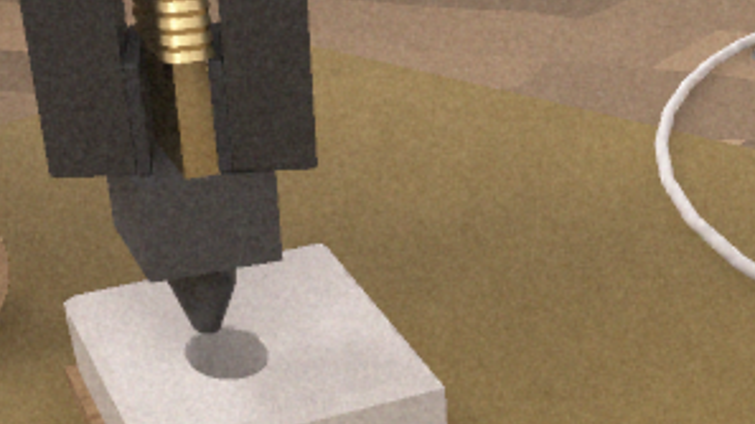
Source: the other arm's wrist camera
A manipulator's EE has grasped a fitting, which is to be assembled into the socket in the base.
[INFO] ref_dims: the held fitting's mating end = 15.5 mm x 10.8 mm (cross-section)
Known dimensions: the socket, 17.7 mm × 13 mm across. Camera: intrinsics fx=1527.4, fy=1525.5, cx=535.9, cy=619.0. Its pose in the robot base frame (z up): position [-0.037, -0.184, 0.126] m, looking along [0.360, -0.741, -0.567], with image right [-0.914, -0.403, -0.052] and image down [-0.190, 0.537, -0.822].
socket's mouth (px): (227, 352)
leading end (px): (206, 324)
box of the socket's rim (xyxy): [186, 327, 268, 378]
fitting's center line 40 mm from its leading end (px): (178, 78)
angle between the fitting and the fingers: 0°
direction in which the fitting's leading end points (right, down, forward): [-0.03, 0.78, 0.62]
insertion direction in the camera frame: [0.01, 0.77, 0.64]
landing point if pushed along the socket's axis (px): (211, 356)
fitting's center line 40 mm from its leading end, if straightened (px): (166, 80)
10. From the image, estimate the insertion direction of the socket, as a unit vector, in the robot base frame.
[0.08, -0.07, -0.99]
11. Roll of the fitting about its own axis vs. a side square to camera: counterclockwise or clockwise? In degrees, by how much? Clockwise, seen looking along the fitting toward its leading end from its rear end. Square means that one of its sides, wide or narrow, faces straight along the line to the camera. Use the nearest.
counterclockwise, 13°
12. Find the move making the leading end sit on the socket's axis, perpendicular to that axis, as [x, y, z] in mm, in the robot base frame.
[-1.6, -2.2, 0.0]
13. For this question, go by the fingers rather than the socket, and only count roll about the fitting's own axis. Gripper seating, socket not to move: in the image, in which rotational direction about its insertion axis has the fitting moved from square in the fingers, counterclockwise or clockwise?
Counterclockwise
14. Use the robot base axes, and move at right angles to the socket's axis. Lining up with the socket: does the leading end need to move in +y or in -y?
-y
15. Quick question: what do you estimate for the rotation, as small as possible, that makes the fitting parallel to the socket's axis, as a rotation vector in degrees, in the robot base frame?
[-2, 1, 0]
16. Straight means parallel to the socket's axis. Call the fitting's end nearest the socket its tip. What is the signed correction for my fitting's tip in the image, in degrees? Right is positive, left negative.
2°
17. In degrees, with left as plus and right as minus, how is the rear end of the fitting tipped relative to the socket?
-2°
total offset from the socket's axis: 2.7 mm
